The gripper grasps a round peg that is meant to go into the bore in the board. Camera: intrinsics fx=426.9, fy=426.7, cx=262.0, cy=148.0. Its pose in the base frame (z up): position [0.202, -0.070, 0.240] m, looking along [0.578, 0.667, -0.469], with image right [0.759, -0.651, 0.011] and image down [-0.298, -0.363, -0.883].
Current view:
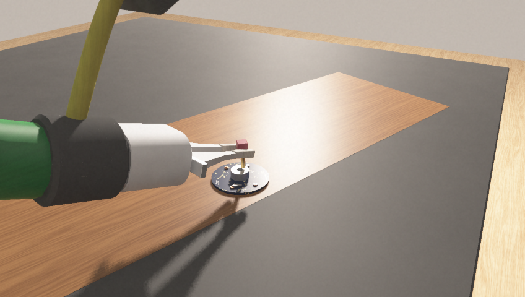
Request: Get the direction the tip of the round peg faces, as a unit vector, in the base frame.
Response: [0.04, -0.01, -1.00]

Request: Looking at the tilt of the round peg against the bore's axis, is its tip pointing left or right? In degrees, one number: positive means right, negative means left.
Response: +2

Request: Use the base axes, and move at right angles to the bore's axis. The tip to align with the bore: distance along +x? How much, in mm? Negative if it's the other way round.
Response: -4.4

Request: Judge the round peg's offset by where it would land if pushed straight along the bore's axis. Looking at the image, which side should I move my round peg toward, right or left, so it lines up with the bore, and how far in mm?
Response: Left, 3.6 mm

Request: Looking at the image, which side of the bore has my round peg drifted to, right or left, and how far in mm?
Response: Right, 3.6 mm

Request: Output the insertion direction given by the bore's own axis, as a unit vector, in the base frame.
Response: [0.00, 0.00, -1.00]

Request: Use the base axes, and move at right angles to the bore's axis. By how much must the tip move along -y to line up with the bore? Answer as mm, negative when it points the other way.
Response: -0.1

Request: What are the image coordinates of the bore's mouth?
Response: (239, 169)

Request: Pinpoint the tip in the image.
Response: (243, 167)

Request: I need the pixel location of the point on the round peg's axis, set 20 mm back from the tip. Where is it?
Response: (242, 150)

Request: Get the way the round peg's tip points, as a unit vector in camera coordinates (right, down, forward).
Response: [0.02, 0.87, 0.49]

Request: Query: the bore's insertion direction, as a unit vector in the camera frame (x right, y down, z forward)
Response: [-0.01, 0.88, 0.47]

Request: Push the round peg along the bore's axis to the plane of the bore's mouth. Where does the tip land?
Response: (243, 168)

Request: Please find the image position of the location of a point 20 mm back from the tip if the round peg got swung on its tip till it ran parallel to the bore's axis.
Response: (243, 150)
